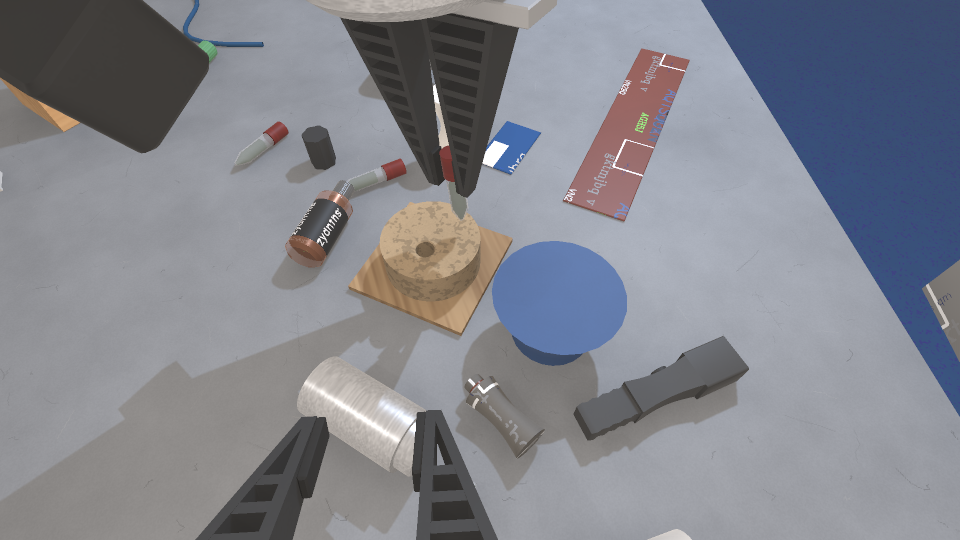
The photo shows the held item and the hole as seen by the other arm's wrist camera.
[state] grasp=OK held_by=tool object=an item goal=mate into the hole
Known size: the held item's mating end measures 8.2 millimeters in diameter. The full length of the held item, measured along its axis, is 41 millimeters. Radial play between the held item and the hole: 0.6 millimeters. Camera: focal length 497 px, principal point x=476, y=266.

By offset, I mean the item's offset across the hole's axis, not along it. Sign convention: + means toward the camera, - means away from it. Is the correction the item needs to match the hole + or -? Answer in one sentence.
The correction is +.
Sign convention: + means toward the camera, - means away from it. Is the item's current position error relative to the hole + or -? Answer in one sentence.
The error is -.
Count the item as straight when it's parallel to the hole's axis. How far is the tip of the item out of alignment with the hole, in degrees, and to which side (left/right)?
4 degrees, right
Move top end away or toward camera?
toward
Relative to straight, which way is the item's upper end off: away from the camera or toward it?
Its upper end is off away from the camera.
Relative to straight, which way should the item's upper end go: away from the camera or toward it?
Its upper end should go toward the camera.
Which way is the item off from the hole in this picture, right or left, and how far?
Right, 19.2 mm
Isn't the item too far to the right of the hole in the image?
Yes
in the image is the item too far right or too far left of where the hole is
too far right
